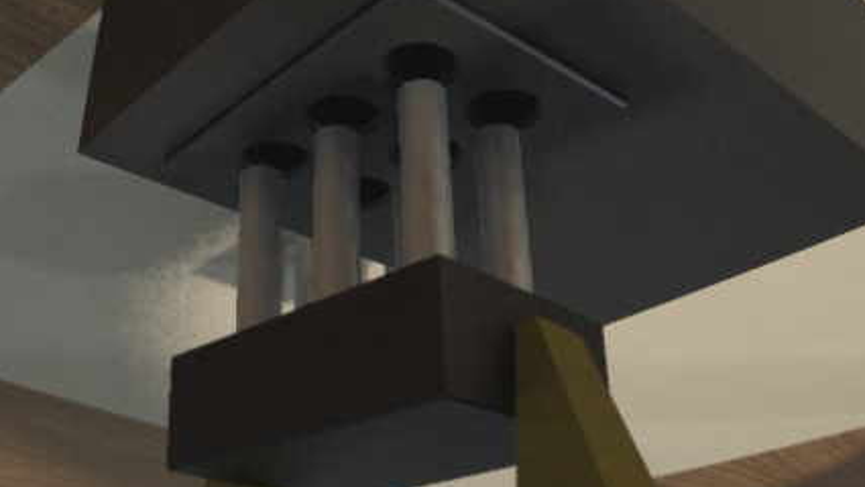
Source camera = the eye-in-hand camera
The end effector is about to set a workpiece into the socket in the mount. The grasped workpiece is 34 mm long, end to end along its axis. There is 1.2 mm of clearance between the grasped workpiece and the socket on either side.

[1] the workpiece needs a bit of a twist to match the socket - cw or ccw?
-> ccw
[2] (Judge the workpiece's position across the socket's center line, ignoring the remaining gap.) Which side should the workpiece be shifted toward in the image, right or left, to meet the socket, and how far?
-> Right, 1.1 mm
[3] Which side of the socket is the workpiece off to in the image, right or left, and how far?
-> Left, 1.1 mm
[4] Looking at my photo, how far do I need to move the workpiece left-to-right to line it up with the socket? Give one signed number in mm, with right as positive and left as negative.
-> +1.1 mm
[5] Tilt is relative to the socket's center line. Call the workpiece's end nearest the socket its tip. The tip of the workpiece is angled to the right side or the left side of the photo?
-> It is angled to the left side.
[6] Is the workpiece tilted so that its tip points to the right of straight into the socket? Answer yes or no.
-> no
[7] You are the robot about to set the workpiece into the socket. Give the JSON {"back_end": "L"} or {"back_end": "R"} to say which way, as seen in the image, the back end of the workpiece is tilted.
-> {"back_end": "R"}
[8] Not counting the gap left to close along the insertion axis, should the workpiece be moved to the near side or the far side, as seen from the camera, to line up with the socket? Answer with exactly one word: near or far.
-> near
